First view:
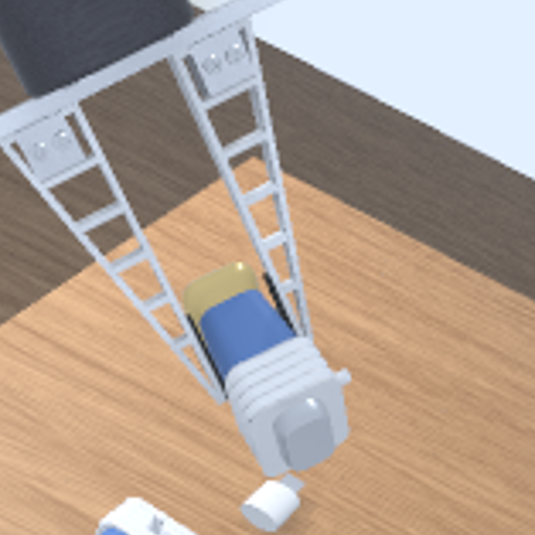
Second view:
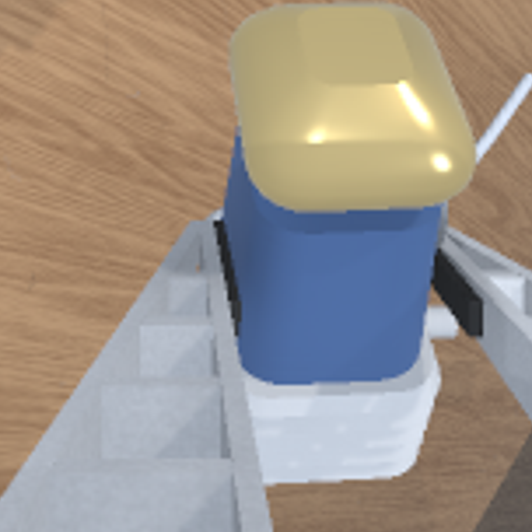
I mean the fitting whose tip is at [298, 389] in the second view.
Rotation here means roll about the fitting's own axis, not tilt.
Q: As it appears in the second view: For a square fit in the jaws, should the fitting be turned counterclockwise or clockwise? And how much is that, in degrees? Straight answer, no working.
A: Clockwise, 3°
